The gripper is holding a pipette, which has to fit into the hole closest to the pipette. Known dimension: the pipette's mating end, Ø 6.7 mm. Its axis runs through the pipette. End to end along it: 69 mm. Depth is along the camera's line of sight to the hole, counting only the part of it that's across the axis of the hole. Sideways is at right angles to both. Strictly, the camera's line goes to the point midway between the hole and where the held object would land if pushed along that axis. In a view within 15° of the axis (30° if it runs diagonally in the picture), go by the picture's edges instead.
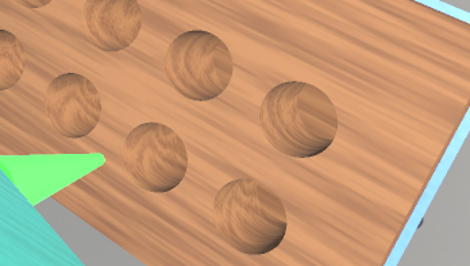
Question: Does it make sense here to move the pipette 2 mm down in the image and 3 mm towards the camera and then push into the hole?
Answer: No. Swing the pipette's back end 10° towards the camera, pivoting on its tip. Then make that move, and slide it straight in.
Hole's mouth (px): (154, 157)
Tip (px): (99, 159)
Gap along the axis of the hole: 8 mm
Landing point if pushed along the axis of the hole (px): (127, 151)
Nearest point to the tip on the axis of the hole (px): (127, 165)
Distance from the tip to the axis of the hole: 3 mm
